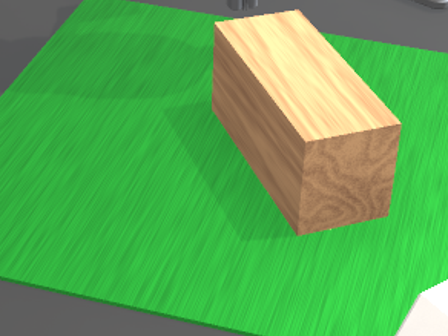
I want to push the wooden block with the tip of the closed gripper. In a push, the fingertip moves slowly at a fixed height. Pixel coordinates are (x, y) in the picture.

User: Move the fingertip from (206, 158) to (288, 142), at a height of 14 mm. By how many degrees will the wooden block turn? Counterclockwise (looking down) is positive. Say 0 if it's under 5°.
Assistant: 0
